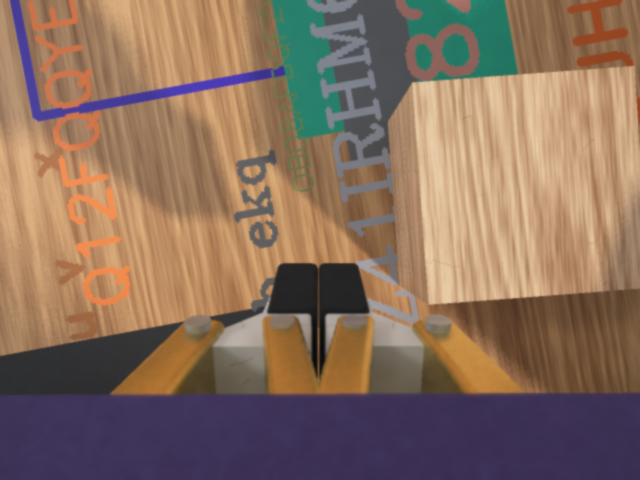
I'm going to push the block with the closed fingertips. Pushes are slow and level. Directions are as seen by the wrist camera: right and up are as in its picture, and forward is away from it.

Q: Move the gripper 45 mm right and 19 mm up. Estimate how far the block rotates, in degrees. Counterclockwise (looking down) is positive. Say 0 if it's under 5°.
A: 7
